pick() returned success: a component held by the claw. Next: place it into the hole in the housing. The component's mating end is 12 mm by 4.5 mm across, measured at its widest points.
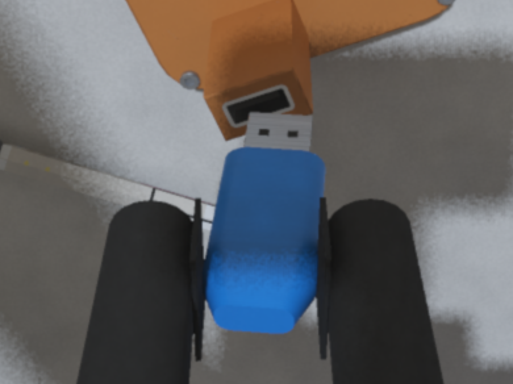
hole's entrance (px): (258, 106)
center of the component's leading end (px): (281, 122)
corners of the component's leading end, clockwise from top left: (249, 111), (313, 115), (312, 133), (249, 129)
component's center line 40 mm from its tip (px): (258, 288)
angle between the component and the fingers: 9°
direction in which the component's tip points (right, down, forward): [0.08, -0.64, 0.77]
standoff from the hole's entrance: 12.0 mm
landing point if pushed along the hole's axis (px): (280, 88)

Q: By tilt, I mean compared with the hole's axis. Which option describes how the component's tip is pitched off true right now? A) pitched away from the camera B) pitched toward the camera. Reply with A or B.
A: B

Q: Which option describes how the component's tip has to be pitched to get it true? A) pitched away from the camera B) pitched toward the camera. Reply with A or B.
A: A

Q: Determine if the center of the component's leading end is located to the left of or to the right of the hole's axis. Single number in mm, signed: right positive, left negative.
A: 4.5

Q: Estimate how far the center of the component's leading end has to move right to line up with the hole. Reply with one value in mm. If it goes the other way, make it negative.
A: -4.5

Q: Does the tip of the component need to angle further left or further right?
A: Further left

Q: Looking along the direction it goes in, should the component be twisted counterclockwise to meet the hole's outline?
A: Yes.

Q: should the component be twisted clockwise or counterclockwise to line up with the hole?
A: counterclockwise

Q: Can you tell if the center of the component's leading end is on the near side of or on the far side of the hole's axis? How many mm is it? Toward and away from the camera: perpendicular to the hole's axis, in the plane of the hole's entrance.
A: near side, 4.3 mm
